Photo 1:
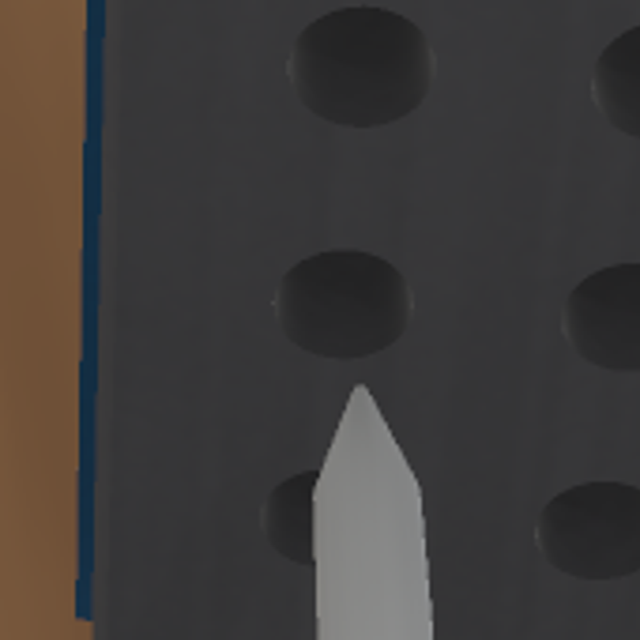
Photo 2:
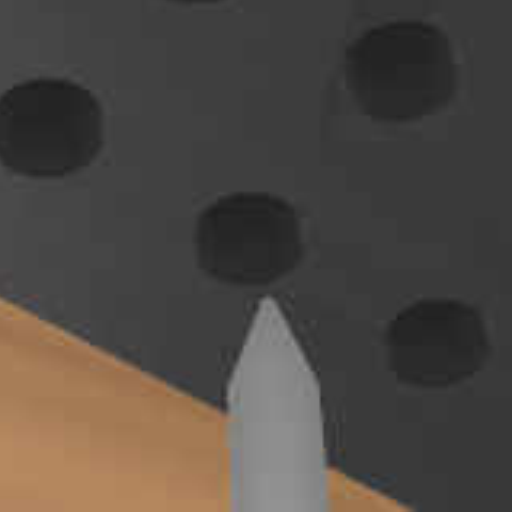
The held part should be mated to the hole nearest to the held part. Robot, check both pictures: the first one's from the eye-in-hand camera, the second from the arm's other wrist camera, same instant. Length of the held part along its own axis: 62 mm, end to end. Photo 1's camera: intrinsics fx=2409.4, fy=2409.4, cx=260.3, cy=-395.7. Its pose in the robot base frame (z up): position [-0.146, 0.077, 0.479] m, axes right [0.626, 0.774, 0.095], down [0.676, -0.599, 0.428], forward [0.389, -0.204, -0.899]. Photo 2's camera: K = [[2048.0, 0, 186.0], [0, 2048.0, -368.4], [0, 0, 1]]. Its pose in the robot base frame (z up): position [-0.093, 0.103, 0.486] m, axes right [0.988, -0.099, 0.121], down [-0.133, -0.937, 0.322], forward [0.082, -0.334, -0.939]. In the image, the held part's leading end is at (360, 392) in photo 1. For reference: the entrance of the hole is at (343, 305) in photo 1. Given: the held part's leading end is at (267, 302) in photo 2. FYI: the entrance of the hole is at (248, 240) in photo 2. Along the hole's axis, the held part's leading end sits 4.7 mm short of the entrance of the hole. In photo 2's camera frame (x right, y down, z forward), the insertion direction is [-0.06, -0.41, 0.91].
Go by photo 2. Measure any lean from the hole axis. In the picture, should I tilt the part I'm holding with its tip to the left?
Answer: Yes
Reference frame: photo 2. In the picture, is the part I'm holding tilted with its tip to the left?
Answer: No
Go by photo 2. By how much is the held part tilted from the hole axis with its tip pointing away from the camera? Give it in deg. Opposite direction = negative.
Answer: 3
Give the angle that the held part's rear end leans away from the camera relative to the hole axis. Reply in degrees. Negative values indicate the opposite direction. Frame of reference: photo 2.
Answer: -3
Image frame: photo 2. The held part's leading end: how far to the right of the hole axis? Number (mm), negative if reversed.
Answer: 1
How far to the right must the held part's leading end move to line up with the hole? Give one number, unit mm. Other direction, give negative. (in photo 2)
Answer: -1
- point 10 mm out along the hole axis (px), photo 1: (348, 489)
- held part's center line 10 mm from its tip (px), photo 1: (371, 577)
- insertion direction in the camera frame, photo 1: [0.01, -0.43, 0.90]
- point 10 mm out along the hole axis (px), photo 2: (267, 393)
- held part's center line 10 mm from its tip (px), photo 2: (277, 460)
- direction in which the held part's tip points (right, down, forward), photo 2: [0.00, -0.36, 0.93]
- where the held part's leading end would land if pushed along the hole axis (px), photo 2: (258, 233)
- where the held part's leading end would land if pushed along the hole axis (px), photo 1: (357, 309)
